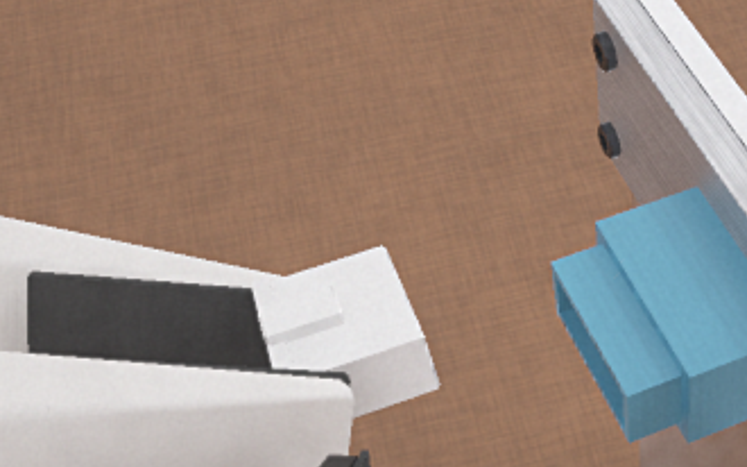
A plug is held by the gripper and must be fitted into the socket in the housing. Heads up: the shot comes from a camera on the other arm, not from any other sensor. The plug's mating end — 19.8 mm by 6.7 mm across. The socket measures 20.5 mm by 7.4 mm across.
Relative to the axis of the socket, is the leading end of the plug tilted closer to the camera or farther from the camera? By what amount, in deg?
3° closer
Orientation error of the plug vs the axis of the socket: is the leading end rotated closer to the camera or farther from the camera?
Closer
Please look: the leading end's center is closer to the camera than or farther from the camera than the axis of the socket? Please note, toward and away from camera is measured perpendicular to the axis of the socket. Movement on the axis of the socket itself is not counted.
Closer
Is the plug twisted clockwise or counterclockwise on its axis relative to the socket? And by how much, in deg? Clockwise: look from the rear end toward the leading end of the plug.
17° counterclockwise
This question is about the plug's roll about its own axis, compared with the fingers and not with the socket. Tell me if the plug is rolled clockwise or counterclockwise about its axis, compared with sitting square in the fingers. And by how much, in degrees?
10° clockwise
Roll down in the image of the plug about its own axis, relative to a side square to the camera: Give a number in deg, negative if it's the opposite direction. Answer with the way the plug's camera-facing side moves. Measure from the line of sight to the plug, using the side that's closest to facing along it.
+33
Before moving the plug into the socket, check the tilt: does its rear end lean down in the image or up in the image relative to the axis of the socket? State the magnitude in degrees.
1° up
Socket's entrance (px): (589, 351)
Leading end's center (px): (411, 313)
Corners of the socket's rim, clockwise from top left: (555, 275), (623, 395), (624, 430), (559, 312)
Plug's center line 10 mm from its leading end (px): (322, 343)
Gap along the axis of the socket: 20.0 mm
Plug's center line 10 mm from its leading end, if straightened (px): (323, 345)
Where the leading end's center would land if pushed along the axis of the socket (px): (580, 253)
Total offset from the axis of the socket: 17.5 mm
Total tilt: 3°
